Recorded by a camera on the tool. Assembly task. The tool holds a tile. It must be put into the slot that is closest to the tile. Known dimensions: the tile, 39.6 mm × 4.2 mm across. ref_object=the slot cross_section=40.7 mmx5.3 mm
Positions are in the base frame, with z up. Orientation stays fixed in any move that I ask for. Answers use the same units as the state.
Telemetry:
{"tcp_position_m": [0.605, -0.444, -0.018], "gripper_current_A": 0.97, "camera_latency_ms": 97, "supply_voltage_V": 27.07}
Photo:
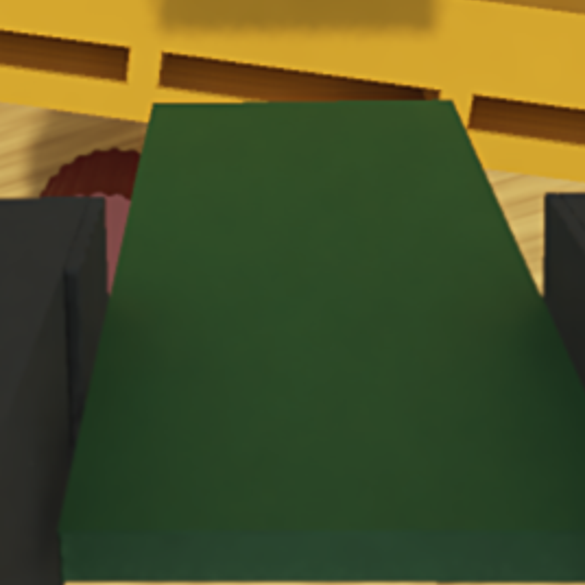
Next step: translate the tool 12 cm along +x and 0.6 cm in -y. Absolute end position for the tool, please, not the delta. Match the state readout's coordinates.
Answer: [0.725, -0.450, -0.018]
